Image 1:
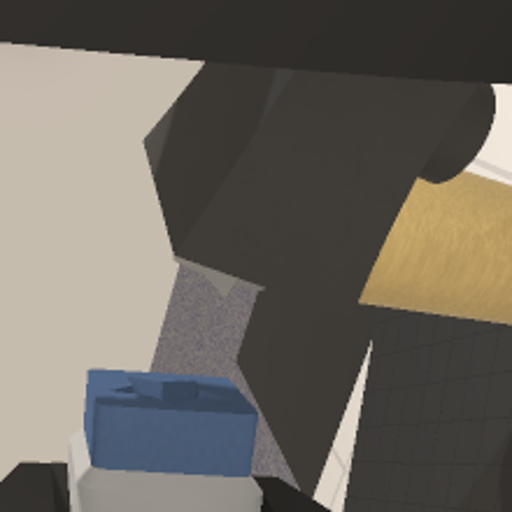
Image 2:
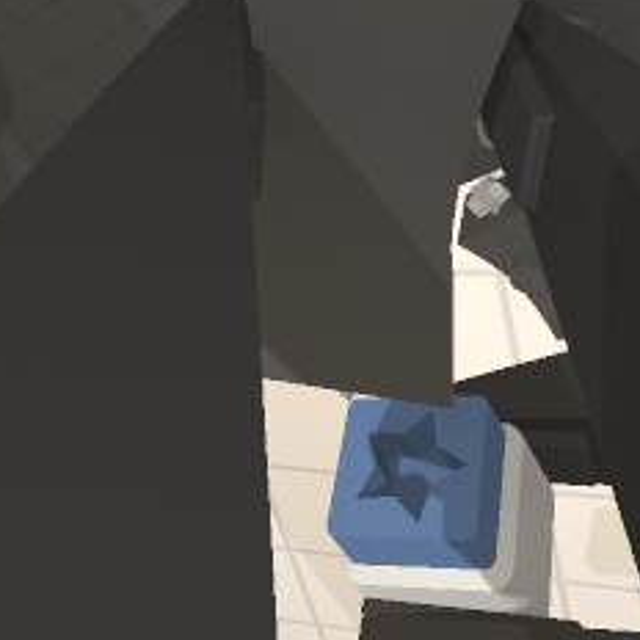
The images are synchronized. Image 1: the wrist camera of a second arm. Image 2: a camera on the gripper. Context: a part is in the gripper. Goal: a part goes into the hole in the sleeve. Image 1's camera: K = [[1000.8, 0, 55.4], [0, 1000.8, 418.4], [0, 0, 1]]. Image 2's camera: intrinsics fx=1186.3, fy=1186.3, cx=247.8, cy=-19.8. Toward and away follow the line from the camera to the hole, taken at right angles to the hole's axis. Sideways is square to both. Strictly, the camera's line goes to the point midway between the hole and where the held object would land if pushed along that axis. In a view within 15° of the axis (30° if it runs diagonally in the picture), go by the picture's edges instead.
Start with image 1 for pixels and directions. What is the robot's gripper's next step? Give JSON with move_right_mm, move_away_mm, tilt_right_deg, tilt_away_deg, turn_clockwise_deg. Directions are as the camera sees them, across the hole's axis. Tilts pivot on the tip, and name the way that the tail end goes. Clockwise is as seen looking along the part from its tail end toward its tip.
{"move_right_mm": -3.8, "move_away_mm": -4.7, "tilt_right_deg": -23, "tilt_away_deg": 21, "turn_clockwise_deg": 8}
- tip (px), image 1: (214, 267)
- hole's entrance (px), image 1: (167, 390)
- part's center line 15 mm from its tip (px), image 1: (285, 153)
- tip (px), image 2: (338, 365)
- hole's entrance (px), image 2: (407, 464)
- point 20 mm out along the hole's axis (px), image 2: (341, 369)
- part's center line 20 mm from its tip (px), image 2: (354, 220)
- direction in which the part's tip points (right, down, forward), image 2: [-0.06, 0.91, 0.41]
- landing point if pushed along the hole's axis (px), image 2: (382, 428)
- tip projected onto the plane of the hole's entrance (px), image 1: (201, 384)
